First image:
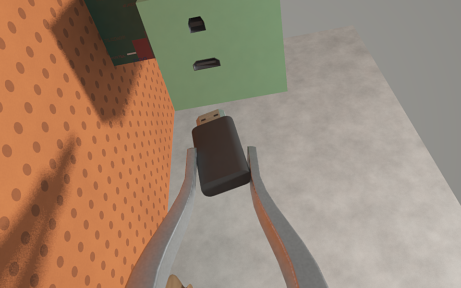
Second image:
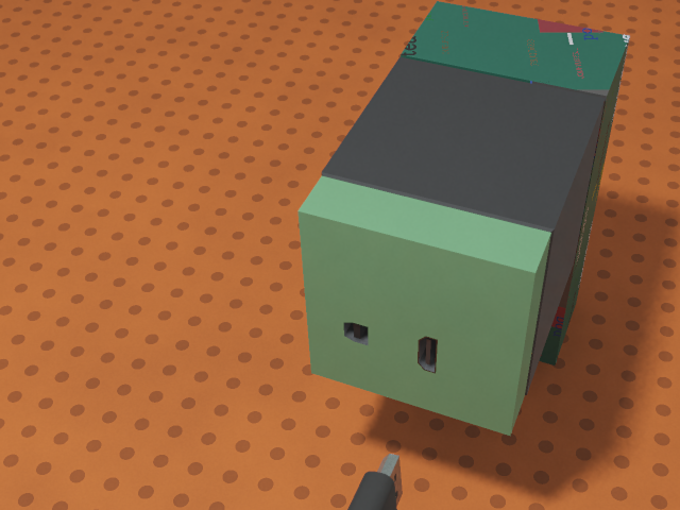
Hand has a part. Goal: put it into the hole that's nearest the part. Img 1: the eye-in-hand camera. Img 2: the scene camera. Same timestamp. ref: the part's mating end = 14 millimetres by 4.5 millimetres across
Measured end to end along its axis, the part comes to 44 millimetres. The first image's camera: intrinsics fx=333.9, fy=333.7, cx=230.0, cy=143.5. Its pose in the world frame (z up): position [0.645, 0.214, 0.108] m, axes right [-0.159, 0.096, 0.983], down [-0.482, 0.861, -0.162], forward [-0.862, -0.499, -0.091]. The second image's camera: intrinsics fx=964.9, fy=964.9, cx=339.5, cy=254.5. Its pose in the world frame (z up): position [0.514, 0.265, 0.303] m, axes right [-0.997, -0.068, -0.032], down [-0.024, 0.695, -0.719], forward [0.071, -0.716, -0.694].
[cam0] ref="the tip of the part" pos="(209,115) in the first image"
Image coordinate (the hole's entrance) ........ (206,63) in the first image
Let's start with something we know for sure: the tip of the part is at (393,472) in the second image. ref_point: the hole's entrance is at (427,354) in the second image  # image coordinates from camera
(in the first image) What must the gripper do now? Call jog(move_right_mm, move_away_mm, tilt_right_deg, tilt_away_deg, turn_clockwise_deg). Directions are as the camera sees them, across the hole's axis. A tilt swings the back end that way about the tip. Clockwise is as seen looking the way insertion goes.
jog(-2.4, -4.9, -9, 0, 7)
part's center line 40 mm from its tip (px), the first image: (224,176)
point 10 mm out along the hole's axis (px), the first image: (206,72)
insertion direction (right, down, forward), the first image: [-0.04, -0.66, 0.75]
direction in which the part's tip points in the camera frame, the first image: [-0.19, -0.65, 0.74]
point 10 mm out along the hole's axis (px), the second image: (415,379)
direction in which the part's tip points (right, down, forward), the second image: [0.36, -0.54, 0.76]
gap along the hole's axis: 42.2 mm
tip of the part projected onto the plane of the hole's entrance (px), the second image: (444,356)
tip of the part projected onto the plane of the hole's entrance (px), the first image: (210,71)
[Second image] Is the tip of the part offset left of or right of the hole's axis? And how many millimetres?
right, 4.9 mm
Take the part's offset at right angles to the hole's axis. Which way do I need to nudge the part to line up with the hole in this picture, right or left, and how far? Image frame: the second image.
Left, 4.9 mm
